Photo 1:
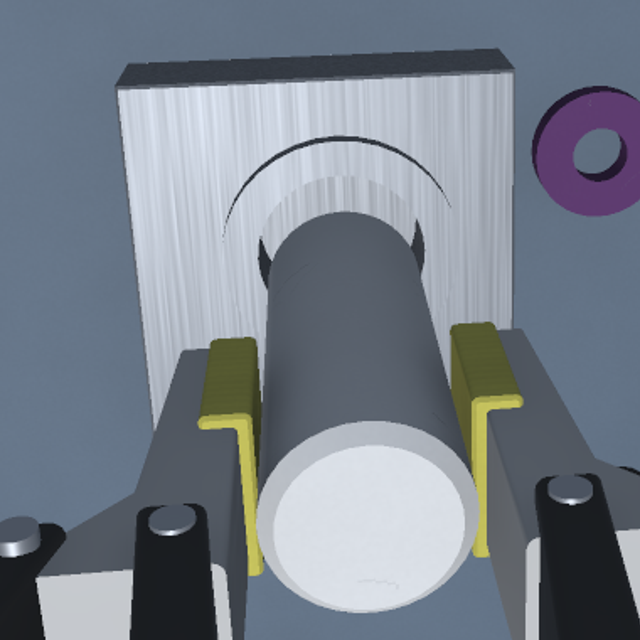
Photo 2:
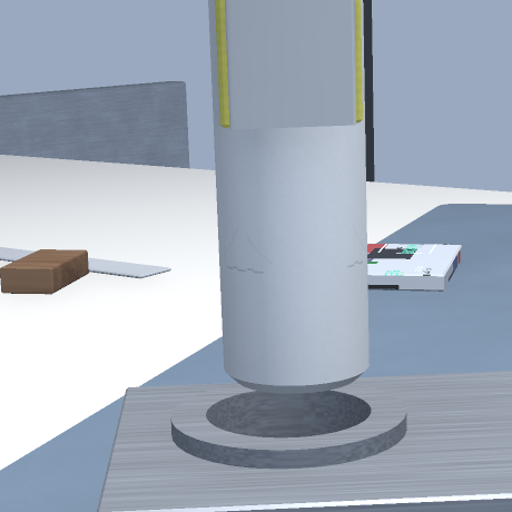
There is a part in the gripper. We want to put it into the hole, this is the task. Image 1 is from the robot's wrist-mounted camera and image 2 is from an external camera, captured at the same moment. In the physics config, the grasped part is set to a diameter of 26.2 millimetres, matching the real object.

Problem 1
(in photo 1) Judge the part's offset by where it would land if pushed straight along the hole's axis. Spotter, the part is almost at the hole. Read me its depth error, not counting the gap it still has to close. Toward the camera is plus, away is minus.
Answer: -2 mm
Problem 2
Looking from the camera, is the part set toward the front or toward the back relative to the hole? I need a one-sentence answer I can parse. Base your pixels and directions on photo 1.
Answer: It is set toward the back.
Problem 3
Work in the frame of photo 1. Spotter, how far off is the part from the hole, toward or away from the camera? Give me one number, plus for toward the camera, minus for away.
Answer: -2 mm
